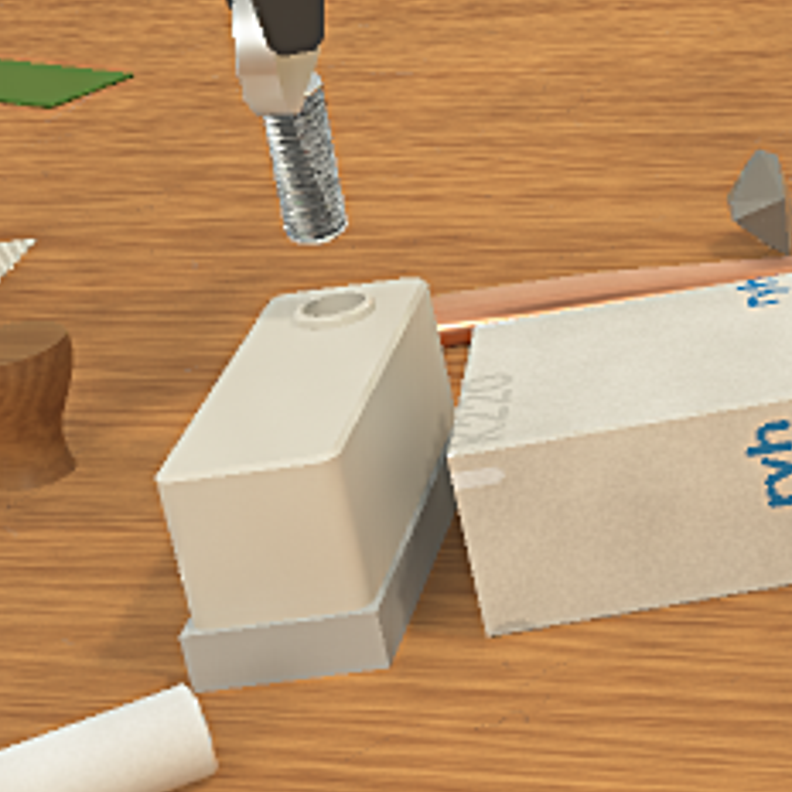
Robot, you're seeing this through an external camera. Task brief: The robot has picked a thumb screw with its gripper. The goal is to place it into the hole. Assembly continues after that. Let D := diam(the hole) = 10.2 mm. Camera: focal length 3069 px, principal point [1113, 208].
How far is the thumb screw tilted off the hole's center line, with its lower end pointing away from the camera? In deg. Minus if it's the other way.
+14
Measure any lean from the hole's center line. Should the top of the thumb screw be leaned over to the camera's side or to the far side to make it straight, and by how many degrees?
To the far side, 14 degrees.
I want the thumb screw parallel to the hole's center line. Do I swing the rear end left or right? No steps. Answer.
Left
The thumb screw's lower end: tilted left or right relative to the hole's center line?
Left
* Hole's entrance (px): [333, 304]
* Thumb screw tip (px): [316, 229]
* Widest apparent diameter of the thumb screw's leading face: 61 px
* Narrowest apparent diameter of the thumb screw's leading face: 31 px
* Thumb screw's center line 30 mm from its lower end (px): [286, 67]
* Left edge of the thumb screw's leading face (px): [286, 234]
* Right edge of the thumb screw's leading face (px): [346, 223]
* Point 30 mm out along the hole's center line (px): [292, 129]
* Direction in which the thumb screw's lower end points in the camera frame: [0.02, 0.84, 0.54]
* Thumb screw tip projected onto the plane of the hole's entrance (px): [333, 301]
